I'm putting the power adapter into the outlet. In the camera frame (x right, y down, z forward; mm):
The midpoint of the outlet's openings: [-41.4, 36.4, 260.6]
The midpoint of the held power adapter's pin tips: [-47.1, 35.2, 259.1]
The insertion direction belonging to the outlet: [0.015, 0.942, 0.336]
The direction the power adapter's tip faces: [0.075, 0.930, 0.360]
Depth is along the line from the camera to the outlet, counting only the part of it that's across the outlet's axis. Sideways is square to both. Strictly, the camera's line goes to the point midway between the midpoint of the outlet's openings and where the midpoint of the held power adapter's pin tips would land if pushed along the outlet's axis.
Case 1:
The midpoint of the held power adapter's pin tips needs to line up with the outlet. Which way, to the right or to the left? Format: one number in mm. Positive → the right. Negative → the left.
5.8
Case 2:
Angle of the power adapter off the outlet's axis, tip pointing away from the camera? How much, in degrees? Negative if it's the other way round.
1
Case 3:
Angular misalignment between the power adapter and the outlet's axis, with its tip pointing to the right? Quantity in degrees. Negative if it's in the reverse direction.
4
